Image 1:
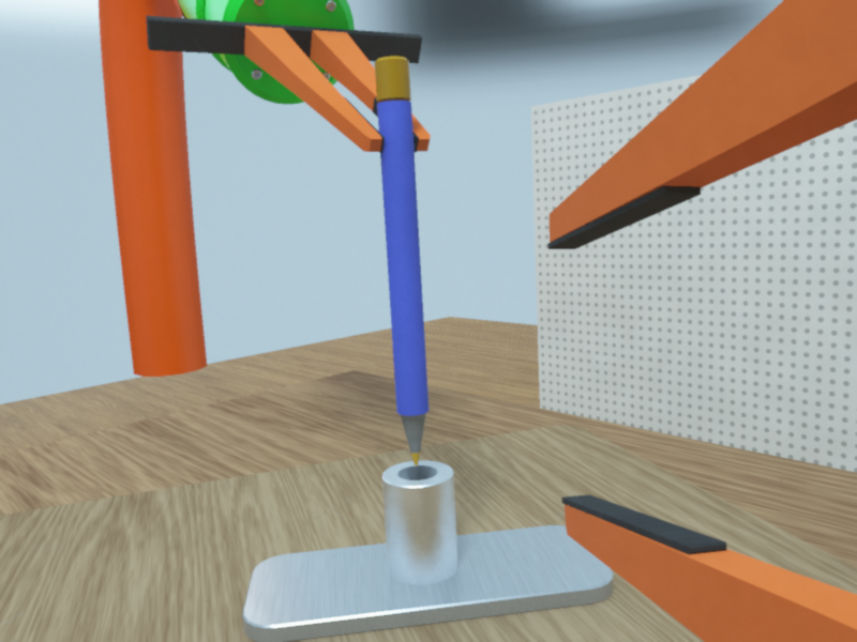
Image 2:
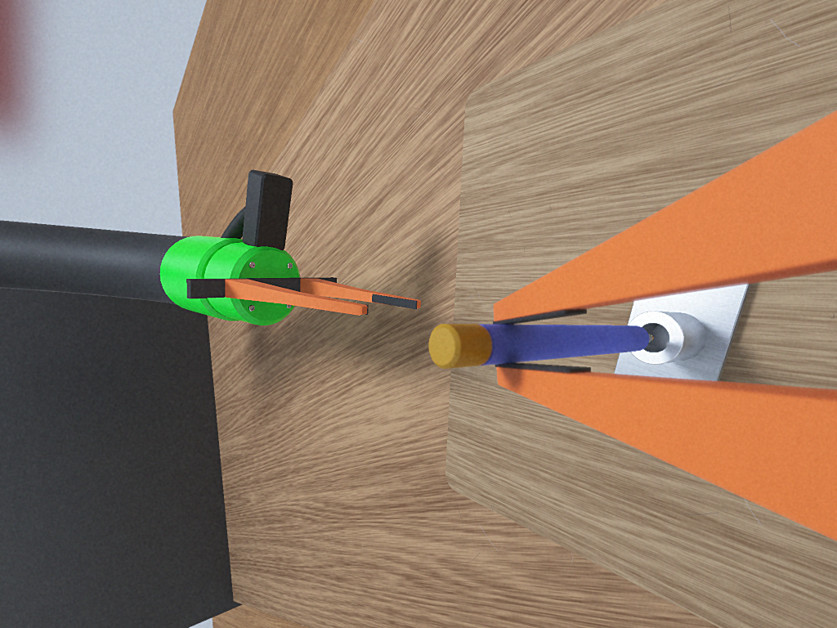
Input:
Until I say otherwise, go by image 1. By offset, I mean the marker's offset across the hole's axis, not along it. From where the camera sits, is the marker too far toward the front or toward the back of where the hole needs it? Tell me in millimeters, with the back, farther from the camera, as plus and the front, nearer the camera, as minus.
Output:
+1 mm
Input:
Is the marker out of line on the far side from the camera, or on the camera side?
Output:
On the far side from the camera, 1 mm.
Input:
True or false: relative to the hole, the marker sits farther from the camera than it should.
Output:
True
